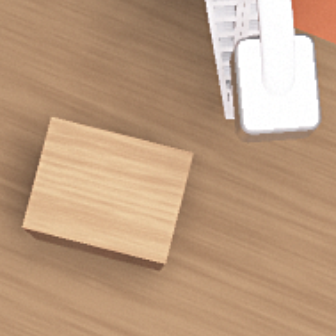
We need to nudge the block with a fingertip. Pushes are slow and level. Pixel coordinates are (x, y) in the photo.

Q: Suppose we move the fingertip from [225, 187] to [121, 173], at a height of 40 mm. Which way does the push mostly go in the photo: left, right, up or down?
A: left

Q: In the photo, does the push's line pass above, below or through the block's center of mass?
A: Above it

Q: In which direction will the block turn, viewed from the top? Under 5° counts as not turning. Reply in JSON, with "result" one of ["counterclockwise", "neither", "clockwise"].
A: {"result": "counterclockwise"}
